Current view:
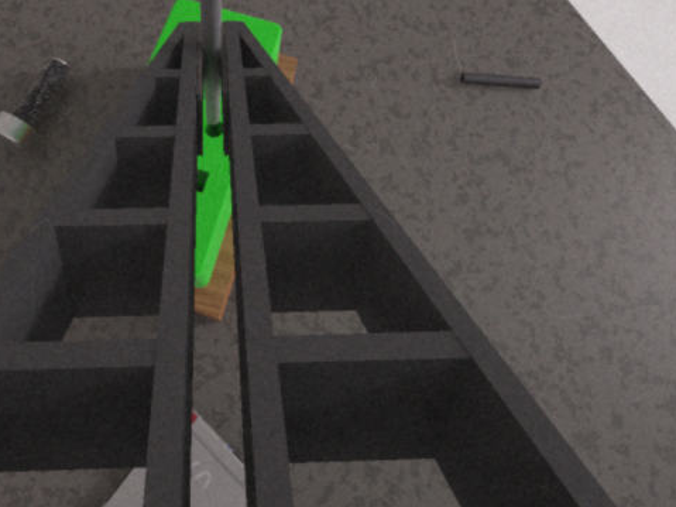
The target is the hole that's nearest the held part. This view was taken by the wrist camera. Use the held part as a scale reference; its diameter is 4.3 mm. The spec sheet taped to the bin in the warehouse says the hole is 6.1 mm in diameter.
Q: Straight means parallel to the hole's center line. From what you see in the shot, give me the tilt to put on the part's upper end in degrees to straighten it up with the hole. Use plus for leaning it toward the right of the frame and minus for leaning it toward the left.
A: -2°
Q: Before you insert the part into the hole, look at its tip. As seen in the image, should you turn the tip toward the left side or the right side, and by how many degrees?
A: The right side, 2 degrees
